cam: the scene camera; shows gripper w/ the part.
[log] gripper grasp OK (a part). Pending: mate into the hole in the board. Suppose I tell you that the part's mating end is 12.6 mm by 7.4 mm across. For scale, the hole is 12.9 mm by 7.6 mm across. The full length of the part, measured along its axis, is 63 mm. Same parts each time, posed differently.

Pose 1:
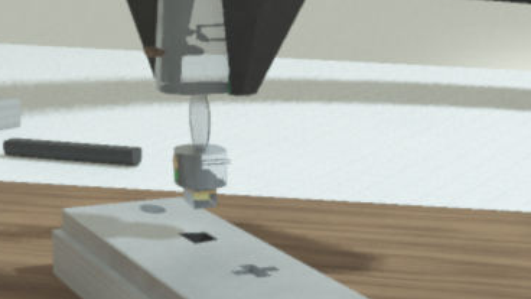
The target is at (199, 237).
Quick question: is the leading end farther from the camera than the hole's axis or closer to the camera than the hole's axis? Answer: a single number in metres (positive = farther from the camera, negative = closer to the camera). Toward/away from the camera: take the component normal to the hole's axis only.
0.0014
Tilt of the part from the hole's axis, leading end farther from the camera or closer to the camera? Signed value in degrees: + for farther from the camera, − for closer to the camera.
0
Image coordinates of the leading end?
(200, 204)
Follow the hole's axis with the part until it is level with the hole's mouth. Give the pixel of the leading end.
(201, 236)
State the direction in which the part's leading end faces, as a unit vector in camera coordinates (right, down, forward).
[0.03, 0.99, 0.16]

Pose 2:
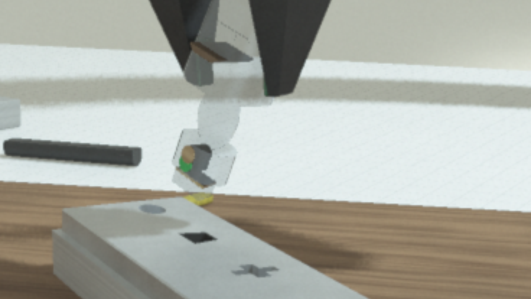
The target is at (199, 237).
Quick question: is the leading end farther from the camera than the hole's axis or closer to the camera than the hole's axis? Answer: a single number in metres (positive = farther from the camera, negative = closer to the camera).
0.0142
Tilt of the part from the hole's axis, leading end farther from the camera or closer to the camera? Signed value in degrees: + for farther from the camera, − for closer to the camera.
11
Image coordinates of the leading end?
(192, 190)
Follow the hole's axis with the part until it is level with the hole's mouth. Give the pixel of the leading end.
(193, 225)
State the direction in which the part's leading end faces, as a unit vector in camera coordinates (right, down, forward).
[-0.27, 0.89, 0.36]

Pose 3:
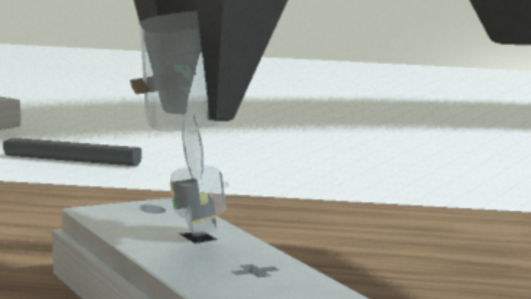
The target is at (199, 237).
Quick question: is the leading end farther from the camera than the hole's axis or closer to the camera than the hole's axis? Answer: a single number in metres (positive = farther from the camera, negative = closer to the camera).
0.0016
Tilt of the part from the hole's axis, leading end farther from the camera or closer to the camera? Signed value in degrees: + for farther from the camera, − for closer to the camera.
8
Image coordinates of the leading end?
(201, 227)
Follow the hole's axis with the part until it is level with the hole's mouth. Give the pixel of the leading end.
(201, 235)
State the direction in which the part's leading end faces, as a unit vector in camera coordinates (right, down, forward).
[0.13, 0.95, 0.28]

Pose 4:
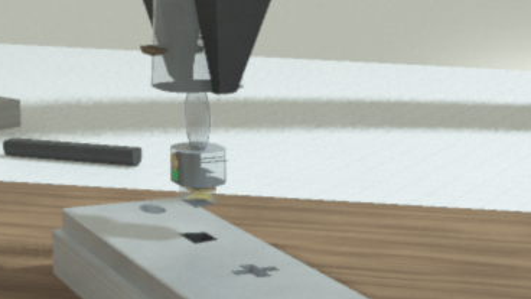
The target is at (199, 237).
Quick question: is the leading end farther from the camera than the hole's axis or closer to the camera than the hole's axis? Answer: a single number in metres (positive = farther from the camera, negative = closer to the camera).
0.0000
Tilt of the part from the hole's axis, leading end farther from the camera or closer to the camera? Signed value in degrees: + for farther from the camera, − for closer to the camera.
0
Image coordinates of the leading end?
(198, 202)
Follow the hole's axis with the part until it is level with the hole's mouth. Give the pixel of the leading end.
(199, 237)
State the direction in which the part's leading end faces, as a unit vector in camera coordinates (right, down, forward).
[0.03, 0.99, 0.16]

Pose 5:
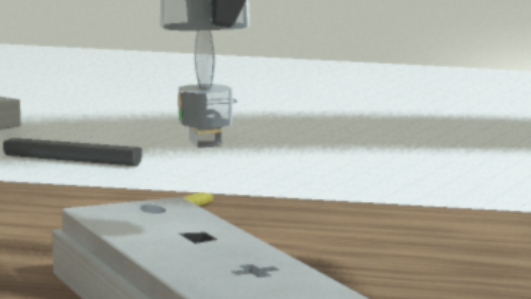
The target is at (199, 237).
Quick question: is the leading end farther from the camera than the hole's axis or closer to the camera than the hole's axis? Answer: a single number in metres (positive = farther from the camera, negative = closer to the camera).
-0.0002
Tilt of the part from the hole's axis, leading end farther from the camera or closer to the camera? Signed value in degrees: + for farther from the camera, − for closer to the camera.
0
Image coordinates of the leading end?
(205, 144)
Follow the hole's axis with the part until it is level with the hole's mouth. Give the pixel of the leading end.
(206, 237)
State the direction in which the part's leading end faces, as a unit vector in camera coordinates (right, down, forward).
[0.03, 0.99, 0.16]

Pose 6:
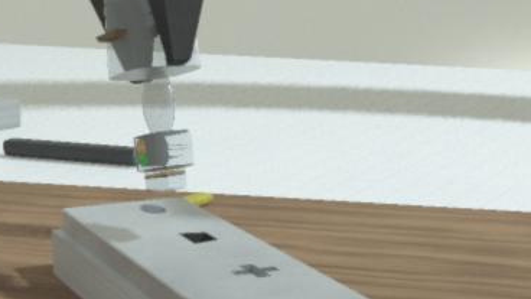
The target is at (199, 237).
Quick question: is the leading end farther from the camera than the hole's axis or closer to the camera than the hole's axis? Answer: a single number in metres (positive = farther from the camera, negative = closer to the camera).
-0.0045
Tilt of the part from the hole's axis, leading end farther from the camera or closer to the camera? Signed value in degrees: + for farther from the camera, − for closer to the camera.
-16
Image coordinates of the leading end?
(168, 190)
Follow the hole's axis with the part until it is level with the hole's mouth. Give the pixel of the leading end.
(169, 241)
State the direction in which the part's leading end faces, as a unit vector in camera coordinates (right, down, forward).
[0.11, 0.99, -0.12]
